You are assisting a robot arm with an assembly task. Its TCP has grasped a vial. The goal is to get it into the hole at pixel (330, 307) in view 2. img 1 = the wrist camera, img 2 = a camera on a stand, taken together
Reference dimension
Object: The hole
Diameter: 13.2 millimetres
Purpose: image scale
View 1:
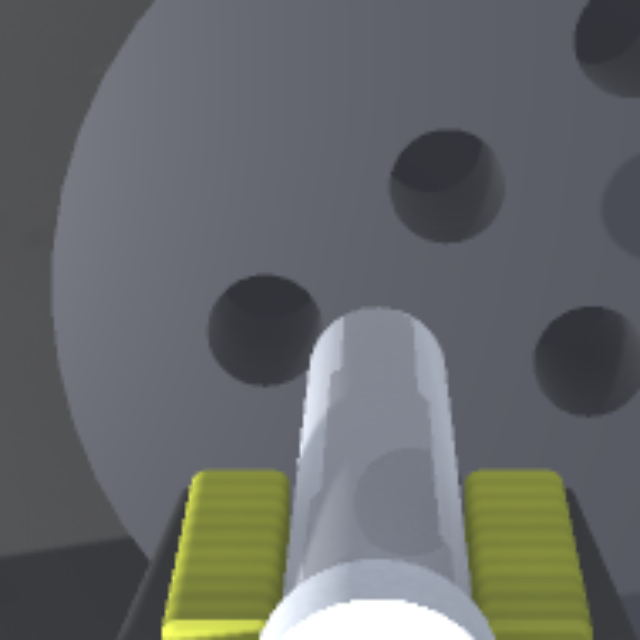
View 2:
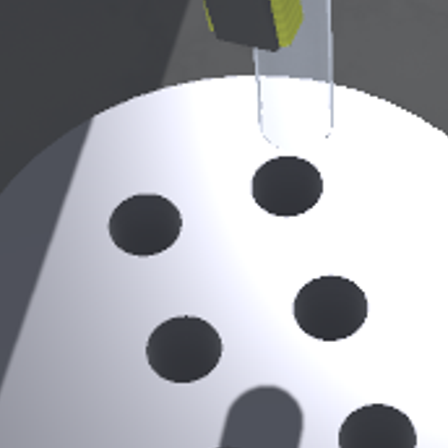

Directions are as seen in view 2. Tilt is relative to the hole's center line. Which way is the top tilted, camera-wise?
Away from the camera.
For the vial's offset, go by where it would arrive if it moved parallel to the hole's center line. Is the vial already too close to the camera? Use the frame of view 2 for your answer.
No
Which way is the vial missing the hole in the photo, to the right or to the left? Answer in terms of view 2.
It's missing it to the left.
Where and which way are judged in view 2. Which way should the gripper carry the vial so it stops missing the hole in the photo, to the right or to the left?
It should carry it to the right.
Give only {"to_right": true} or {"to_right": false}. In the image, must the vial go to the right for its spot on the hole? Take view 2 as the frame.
{"to_right": true}
